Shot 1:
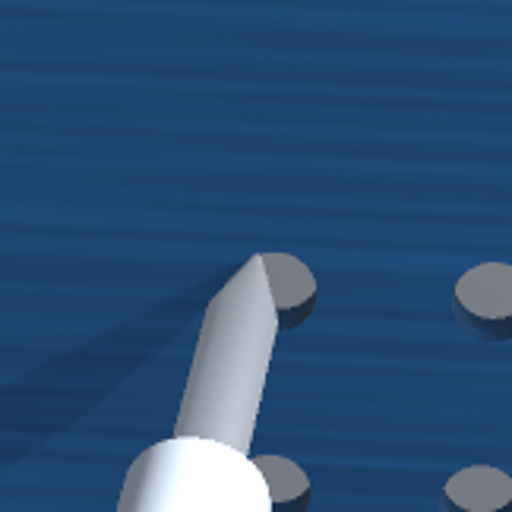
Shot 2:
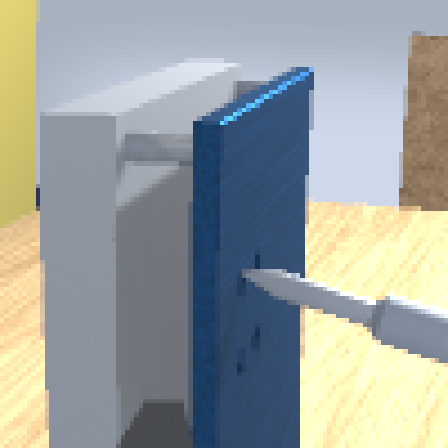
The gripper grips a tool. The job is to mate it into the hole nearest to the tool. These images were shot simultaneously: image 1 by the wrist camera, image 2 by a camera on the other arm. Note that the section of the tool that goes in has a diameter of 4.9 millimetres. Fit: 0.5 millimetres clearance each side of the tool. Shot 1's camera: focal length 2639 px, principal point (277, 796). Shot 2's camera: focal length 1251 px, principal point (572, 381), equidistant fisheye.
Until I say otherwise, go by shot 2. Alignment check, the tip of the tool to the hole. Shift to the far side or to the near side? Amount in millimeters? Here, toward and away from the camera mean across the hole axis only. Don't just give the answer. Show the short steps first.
Shot 2: tip at (242, 272), hole at (242, 283)
Shot 1: tip at (256, 259), hole at (275, 292)
Let g be the gap along the axis, d the offset away from shot 2's camera, and s the offset downward in shot 2
s ≈ -2.0 mm
In shot 2 it looks -0.1 mm out along the axis: 0.98 g + 0.18 d = -0.1
In shot 1 it looks -1.8 mm across the axis (right is positive): 1.0 d - 0.07 s = -1.8
Solving: g = 0.3 mm, d = -1.9 mm
=> far side, 1.9 mm

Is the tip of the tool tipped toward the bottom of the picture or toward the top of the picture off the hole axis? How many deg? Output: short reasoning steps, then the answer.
Tip at (242, 272)
30 mm back along its center line: (399, 323)
If it were straight, that would be at (407, 283)
The difference has a component of 39.9 px toward the bottom of the picture
At about 5.59 px/mm, that's 39.9 / 5.59 = 7.1 mm
Its tail end leans asin(7.1 / 30) = 14° that way, so its tip points toward the top of the picture
=> up, 14°
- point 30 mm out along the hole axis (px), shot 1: (236, 467)
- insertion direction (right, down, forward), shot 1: [0.08, -0.51, 0.85]
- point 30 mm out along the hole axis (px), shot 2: (405, 294)
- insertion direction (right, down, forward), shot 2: [-0.99, -0.07, -0.08]
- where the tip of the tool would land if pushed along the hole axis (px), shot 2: (241, 272)
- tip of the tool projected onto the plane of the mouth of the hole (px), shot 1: (257, 257)
